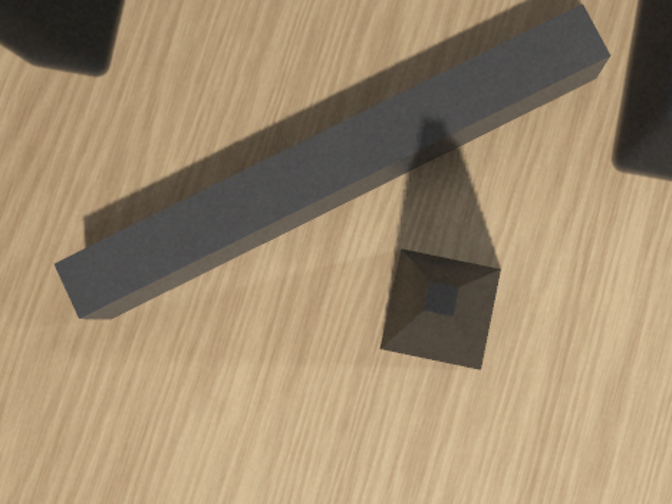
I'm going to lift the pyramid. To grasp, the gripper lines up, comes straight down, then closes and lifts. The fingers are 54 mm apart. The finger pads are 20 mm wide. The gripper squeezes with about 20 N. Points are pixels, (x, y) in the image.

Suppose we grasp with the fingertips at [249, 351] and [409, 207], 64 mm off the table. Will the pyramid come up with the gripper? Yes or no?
No
